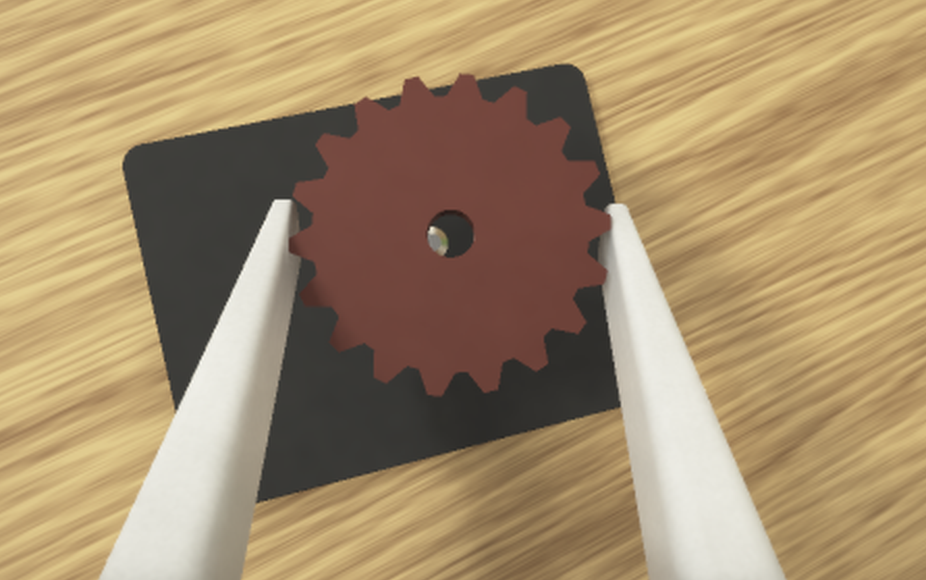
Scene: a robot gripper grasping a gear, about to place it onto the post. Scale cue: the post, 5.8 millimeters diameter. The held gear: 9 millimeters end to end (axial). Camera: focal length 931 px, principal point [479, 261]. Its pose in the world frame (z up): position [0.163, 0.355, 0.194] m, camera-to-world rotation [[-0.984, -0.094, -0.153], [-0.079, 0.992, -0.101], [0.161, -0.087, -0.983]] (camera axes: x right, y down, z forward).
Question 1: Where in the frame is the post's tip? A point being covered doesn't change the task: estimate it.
[432, 242]
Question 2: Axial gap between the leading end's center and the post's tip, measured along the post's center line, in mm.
Unclear when looking along the axis: probably 0 to 7 mm. A look from the side would help.
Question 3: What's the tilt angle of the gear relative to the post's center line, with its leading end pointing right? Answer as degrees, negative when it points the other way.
7
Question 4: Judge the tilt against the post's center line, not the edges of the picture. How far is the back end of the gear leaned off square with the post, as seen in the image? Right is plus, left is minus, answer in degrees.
-7°
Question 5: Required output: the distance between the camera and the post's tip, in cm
16.1 cm
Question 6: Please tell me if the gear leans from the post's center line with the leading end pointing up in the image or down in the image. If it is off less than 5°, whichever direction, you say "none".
none
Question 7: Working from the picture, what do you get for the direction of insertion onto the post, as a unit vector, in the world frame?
[0.00, 0.00, -1.00]
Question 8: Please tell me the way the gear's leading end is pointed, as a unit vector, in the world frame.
[-0.13, -0.06, -0.99]
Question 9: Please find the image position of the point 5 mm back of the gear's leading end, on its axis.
[450, 235]
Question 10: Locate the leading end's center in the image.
[450, 237]
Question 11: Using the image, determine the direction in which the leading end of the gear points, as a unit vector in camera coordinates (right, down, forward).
[-0.03, 0.04, 1.00]
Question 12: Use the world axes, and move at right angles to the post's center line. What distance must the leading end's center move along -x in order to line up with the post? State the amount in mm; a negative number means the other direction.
-2.7
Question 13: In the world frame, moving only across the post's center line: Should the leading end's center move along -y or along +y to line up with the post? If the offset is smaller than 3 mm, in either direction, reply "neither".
neither
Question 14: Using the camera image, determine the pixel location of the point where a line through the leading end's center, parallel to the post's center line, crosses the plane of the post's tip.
[448, 239]
